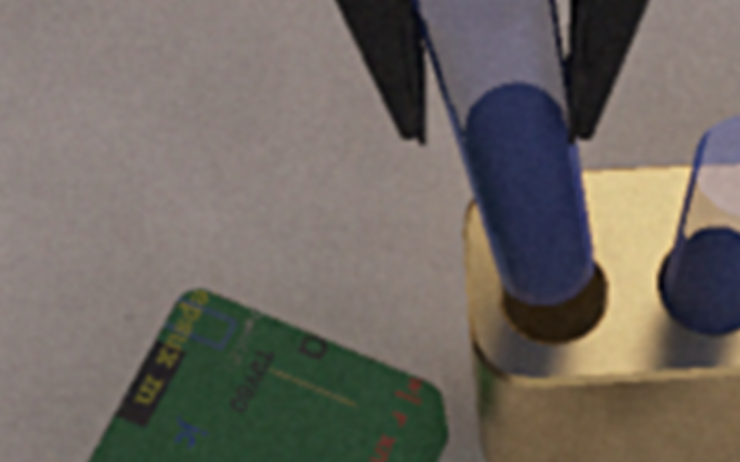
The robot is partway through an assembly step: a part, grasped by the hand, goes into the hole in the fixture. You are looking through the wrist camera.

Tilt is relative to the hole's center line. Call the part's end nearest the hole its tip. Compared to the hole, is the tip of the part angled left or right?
Right.
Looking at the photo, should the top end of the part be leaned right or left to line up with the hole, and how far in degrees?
Right, 7°
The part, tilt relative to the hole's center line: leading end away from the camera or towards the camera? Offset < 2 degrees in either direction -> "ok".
ok
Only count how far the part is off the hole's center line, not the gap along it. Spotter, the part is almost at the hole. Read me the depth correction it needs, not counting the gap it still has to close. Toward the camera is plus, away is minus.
+1.6 mm
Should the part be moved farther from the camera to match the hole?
No
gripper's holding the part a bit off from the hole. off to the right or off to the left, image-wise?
to the left
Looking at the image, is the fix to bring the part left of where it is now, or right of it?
The fix is to bring it right.
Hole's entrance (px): (553, 292)
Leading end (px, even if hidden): (546, 262)
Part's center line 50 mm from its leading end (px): (507, 95)
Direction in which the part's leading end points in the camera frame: [0.07, 0.29, 0.95]
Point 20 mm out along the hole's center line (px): (556, 241)
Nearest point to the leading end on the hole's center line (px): (555, 271)
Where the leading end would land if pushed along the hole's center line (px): (545, 283)
